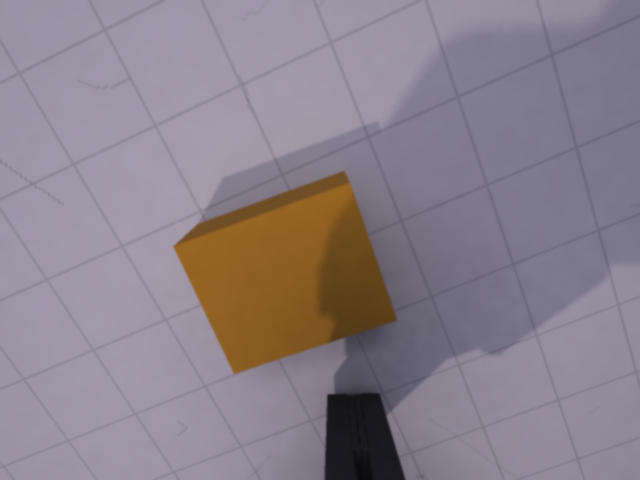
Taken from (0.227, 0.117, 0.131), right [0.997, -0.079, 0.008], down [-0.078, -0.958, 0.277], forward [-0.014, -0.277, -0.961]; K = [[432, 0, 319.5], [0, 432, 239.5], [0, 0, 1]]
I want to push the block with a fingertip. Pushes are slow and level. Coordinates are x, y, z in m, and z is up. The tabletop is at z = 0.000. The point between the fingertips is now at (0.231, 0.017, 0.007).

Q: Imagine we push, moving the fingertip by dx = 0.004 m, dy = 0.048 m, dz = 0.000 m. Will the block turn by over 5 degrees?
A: Yes
